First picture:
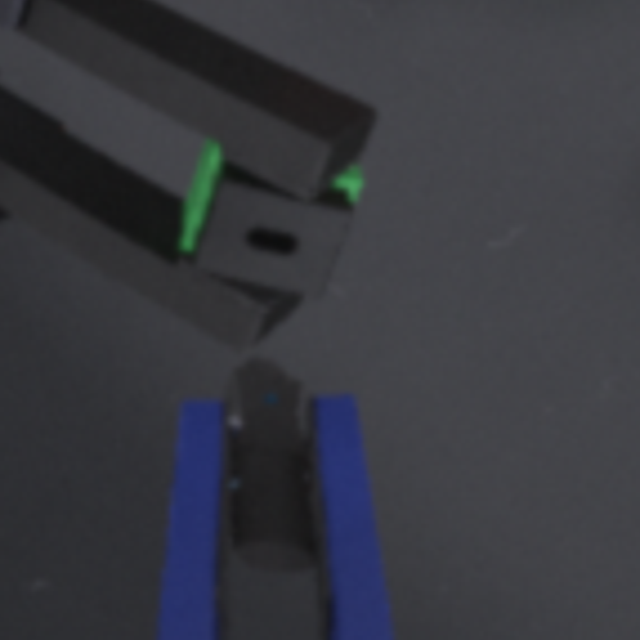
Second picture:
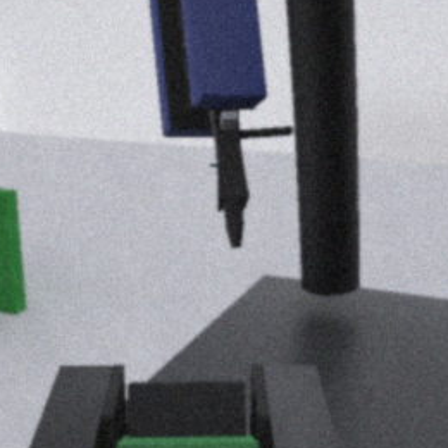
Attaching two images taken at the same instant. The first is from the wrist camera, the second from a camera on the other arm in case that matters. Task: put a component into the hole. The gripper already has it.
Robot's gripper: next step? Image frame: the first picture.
Swing the component's tail end 4 degrees further from the camera, pivoting on its tip. Shift the component 2.1 mm to the right and 7.8 mm nearer to the camera. Then guide it straight in.
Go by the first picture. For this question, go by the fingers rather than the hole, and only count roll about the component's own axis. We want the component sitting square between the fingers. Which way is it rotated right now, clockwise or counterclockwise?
Right now it's rotated clockwise, by 18°.
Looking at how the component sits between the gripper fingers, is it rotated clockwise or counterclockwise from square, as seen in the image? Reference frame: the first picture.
Clockwise
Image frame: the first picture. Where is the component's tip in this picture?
[261, 361]
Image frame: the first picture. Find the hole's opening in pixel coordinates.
[272, 242]
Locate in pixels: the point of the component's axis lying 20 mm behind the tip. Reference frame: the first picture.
[267, 442]
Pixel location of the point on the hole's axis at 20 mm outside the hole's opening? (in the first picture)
[275, 312]
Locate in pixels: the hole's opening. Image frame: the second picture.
[186, 381]
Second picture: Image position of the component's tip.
[236, 246]
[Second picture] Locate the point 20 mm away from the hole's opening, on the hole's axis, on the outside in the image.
[185, 253]
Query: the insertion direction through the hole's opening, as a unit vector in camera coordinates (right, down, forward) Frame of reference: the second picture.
[0.01, 0.99, -0.11]
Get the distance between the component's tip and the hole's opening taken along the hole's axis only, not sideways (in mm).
21.1
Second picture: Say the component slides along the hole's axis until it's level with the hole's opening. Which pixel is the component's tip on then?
[238, 380]
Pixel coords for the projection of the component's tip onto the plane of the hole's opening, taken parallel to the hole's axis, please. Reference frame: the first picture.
[260, 285]
